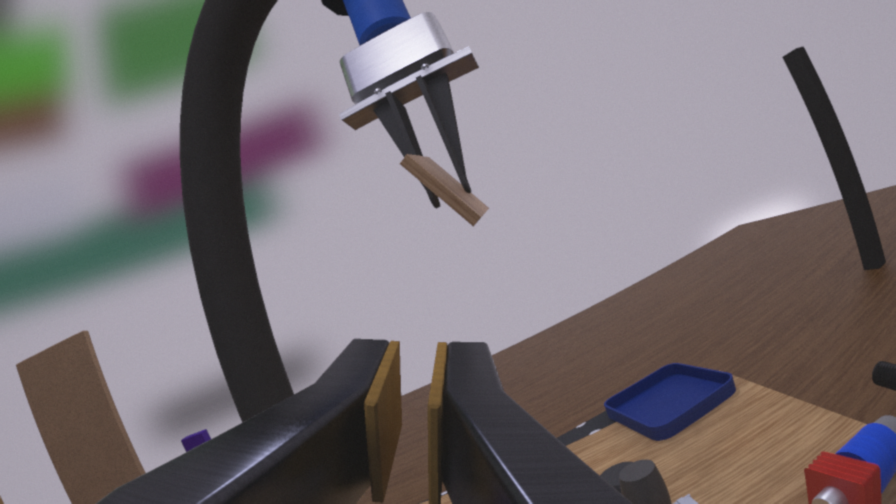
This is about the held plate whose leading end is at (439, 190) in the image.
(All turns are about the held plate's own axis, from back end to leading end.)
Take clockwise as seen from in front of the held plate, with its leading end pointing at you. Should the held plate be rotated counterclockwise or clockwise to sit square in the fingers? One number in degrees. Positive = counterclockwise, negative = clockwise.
-25
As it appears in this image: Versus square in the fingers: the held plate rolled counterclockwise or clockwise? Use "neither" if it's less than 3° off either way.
counterclockwise
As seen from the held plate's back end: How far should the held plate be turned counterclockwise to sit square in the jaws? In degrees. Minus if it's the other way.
25
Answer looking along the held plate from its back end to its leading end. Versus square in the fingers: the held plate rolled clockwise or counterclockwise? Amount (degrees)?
25° clockwise
